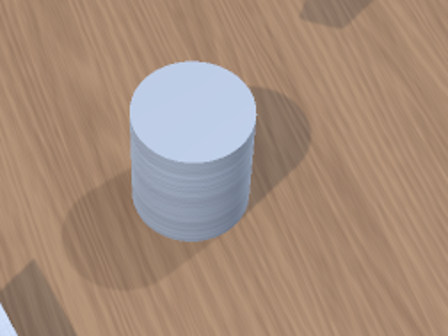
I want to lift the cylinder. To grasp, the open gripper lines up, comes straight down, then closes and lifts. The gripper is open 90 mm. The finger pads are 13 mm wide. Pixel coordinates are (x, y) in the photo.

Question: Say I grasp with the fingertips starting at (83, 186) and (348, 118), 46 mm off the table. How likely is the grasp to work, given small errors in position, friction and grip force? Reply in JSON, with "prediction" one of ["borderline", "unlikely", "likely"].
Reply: {"prediction": "borderline"}
